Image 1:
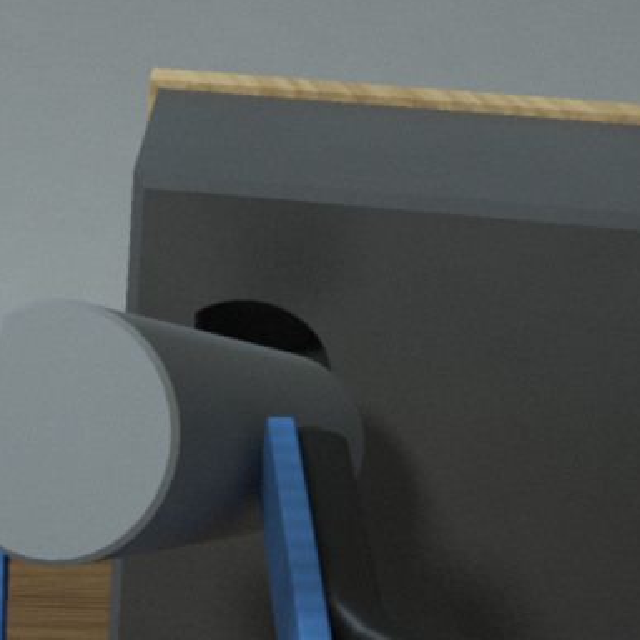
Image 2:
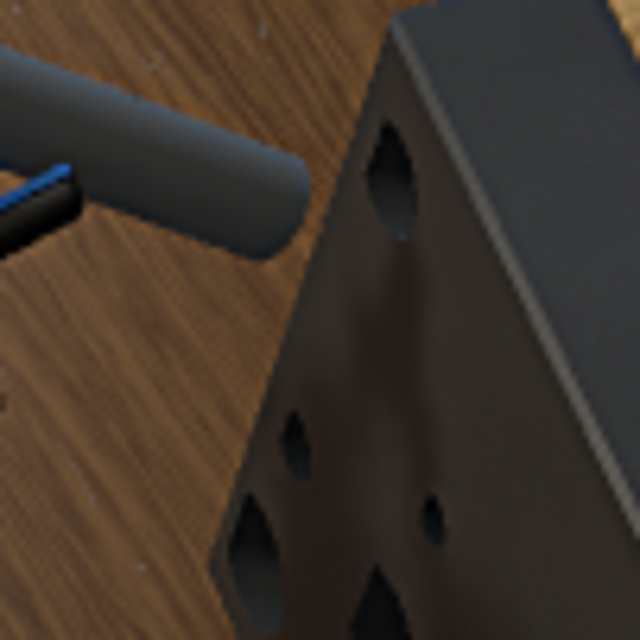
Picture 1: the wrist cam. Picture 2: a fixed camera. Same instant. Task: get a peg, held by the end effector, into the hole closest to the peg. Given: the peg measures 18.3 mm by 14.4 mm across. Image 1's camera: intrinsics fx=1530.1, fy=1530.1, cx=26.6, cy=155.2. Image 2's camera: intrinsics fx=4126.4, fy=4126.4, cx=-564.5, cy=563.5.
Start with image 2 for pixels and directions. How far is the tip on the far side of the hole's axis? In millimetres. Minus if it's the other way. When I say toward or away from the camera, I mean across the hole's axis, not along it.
-6.2
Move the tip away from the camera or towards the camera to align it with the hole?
away
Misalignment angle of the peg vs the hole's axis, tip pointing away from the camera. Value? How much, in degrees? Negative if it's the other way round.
17
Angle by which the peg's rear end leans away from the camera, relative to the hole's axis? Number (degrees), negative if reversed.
-17
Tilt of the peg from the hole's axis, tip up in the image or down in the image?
down
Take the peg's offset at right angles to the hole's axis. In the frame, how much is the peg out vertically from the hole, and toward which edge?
1.0 mm, toward the bottom edge
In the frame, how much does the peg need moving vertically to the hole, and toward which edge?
1.0 mm, toward the top edge
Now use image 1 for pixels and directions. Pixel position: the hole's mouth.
(244, 377)
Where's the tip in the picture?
(279, 439)
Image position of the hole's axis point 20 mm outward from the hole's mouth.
(238, 462)
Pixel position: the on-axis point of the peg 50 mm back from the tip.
(120, 432)
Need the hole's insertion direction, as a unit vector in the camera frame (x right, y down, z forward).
[0.17, -0.33, 0.93]
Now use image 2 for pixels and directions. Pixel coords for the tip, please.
(276, 209)
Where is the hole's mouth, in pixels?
(389, 177)
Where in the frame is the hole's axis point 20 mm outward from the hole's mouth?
(275, 203)
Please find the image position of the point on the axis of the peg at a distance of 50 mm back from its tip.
(21, 114)
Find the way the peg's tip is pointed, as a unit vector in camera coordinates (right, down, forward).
[0.88, 0.26, 0.39]
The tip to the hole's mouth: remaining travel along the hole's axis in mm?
22.3 mm
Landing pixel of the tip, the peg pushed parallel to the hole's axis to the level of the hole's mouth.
(405, 179)
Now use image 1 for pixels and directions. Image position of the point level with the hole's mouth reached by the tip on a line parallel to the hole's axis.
(281, 346)
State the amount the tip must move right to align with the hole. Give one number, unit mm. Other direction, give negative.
-4.2
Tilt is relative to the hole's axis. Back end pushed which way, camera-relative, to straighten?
Away from the camera.
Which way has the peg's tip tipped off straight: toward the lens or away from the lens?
Away from the lens, by 29°.
